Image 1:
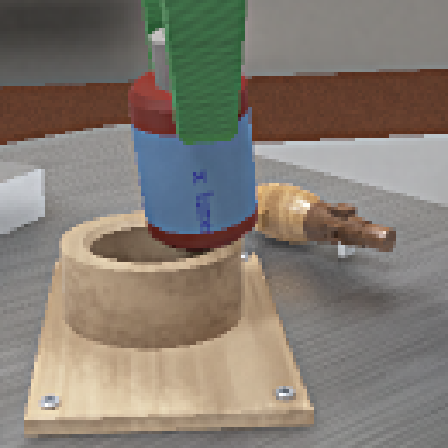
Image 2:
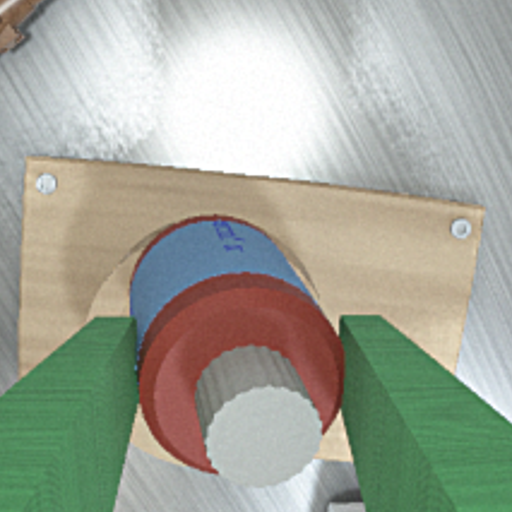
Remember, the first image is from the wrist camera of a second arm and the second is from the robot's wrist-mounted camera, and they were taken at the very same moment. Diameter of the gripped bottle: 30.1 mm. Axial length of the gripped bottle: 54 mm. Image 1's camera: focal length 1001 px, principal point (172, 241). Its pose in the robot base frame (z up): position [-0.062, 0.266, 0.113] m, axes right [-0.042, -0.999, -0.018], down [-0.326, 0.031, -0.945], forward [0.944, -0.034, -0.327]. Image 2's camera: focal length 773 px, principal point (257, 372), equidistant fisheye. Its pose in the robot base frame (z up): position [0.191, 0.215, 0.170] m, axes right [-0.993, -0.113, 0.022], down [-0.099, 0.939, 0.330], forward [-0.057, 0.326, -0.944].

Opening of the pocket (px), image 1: (151, 239)
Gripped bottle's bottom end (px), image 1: (203, 226)
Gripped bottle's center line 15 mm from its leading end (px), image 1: (197, 176)
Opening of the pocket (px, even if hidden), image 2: (206, 355)
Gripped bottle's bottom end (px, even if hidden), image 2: (208, 289)
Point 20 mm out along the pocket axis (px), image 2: (202, 391)
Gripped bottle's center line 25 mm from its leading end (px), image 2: (229, 344)
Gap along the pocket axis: 2.9 mm
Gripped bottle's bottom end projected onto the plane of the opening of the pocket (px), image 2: (209, 285)
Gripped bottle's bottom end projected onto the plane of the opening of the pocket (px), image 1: (203, 236)

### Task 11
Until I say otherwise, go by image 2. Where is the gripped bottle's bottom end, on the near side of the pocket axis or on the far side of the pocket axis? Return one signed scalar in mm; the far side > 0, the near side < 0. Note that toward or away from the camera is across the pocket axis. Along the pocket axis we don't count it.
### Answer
-13.9

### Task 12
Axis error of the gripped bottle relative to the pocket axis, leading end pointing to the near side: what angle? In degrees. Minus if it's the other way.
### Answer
6.1

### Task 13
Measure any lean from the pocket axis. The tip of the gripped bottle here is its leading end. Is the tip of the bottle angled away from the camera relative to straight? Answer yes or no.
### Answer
no

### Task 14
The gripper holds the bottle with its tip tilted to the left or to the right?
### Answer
The tip is tilted to the left.

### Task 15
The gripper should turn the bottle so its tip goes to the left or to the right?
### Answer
So the tip goes to the right.
